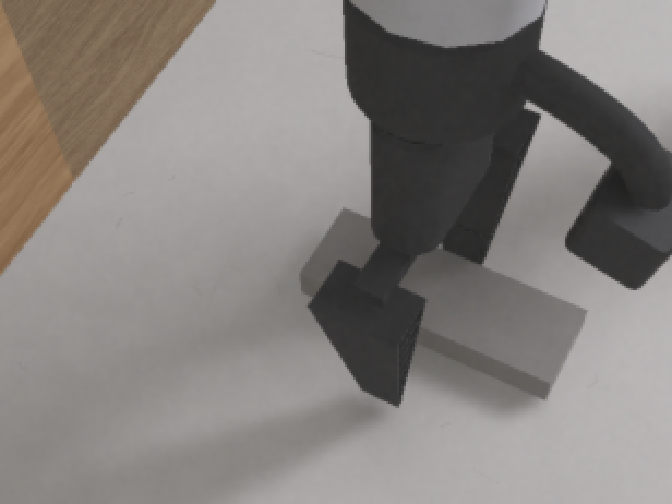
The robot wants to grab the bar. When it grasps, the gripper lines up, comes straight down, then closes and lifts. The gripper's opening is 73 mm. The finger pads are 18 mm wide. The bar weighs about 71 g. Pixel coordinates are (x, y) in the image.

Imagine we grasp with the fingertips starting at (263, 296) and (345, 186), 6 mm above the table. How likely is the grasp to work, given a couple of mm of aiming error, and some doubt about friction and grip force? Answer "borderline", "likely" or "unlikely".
unlikely
